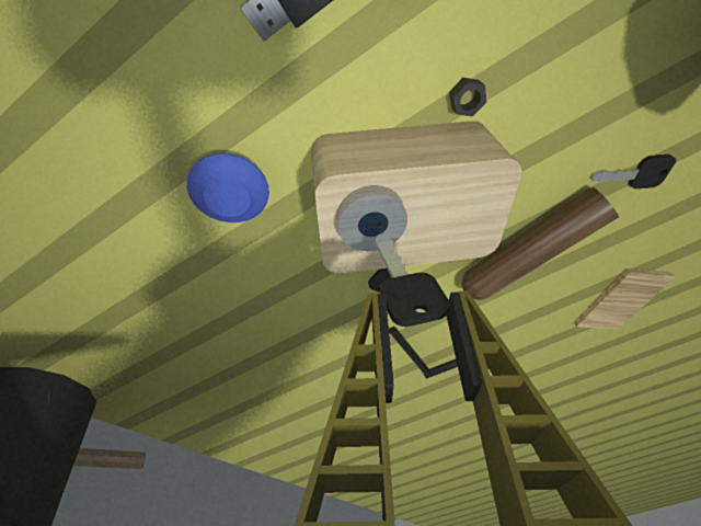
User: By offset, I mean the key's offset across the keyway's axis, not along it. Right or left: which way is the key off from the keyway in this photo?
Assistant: It's off to the right.
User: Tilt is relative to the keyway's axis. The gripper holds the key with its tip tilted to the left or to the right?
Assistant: The tip is tilted to the left.
